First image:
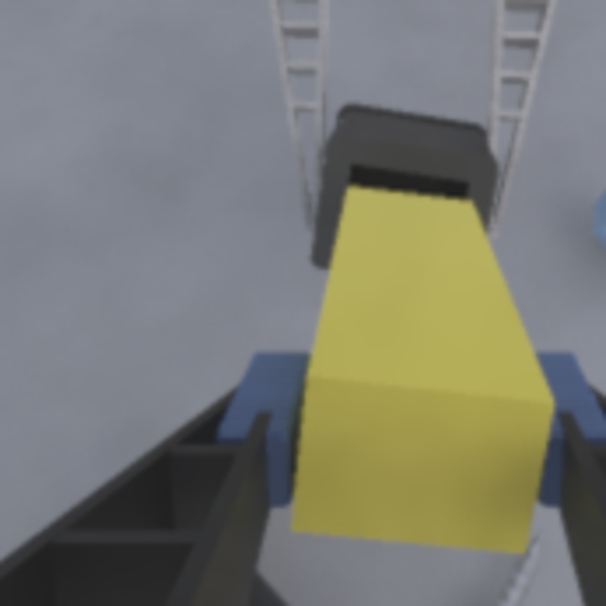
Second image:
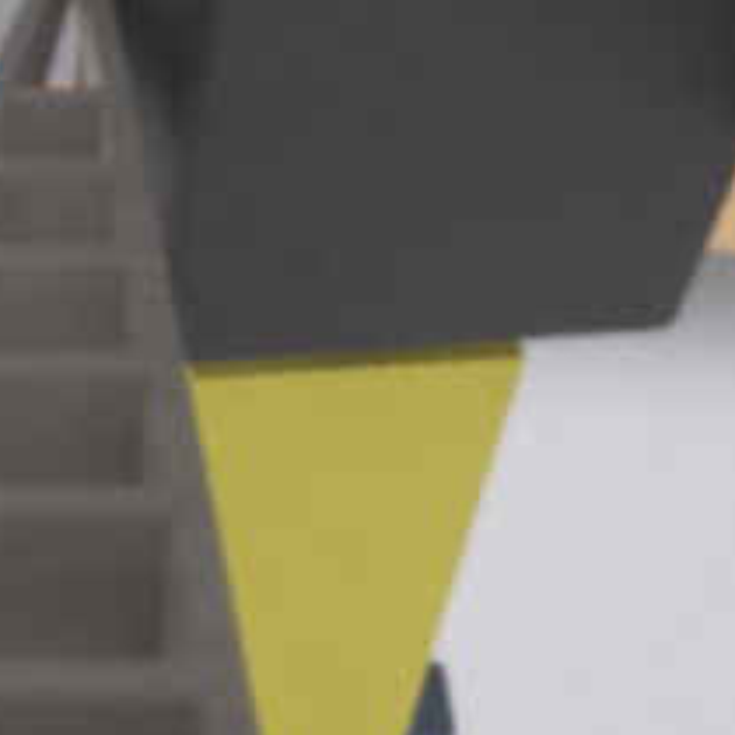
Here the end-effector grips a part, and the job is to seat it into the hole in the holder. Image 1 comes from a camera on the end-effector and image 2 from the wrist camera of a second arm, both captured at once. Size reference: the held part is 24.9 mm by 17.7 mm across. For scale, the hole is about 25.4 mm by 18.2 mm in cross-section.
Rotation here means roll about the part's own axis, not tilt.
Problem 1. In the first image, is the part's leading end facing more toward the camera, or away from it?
away
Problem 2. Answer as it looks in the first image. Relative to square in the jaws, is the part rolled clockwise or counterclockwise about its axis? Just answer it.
clockwise
